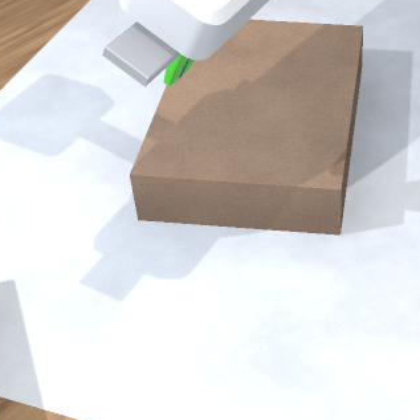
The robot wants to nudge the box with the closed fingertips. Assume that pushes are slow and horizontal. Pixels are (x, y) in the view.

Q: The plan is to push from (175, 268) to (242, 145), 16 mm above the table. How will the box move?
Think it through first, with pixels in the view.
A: In the view, it goes mostly up.
The center of mass is at (260, 114).
The push's line passes through the center of mass.
Pushing up, through the center of mass, slides it with almost no turn.
Answer: It slides along with almost no turn.
